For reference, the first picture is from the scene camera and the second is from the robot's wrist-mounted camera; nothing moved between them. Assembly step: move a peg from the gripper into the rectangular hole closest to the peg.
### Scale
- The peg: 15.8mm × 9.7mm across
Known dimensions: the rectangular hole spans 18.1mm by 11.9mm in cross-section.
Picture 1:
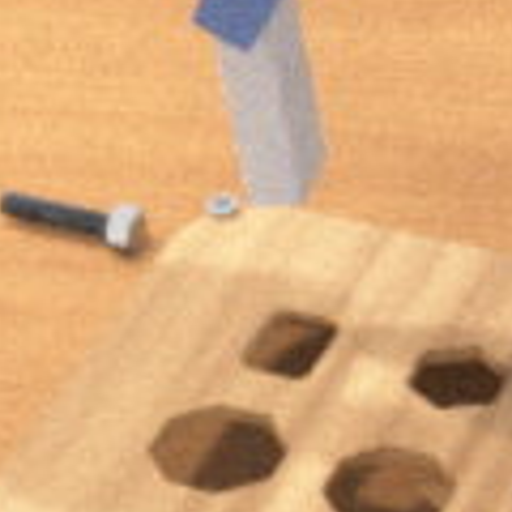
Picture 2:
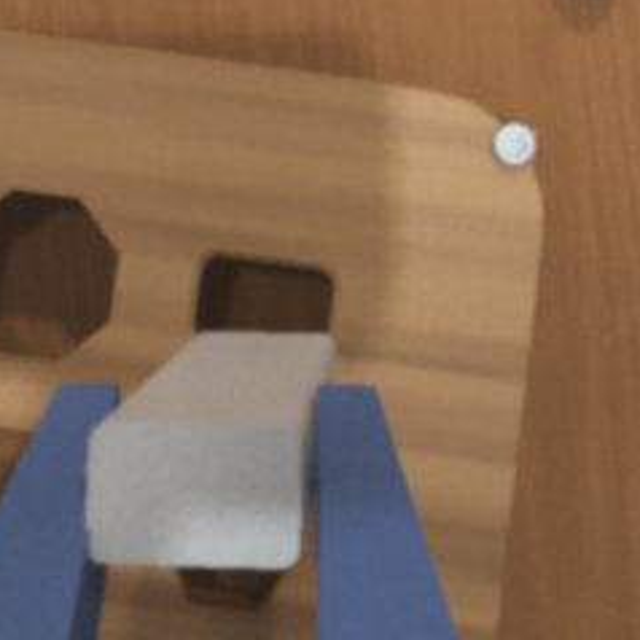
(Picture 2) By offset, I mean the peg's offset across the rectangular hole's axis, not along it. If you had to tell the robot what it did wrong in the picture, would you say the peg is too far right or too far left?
I'd say it's too far right.

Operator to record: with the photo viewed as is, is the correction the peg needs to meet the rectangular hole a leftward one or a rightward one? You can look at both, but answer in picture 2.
Leftward

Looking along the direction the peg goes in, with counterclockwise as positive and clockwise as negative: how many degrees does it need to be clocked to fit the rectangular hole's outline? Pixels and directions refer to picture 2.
-7°

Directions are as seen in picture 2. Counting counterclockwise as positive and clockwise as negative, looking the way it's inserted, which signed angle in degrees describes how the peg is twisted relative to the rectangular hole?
7°

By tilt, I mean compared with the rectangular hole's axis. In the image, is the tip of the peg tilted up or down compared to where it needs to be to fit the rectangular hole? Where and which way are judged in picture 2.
down

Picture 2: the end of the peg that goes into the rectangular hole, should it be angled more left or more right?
left

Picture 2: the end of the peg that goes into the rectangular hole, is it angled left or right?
right

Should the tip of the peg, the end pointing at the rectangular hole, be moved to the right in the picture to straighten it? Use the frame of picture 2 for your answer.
No
